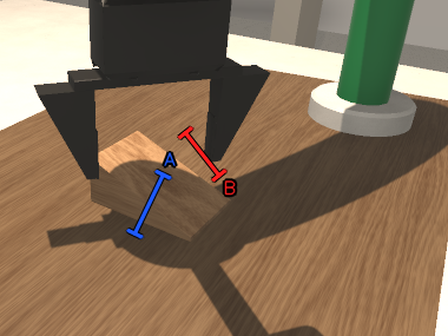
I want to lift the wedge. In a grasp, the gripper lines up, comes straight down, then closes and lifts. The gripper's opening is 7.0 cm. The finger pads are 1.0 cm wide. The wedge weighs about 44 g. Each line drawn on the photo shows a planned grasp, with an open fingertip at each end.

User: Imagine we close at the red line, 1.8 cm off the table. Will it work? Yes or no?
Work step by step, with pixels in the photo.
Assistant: Open fingertips: (185, 132) and (219, 175)
Way in: clear.
Between the pads: nothing. They close 0.9 cm short of it.
Answer: No
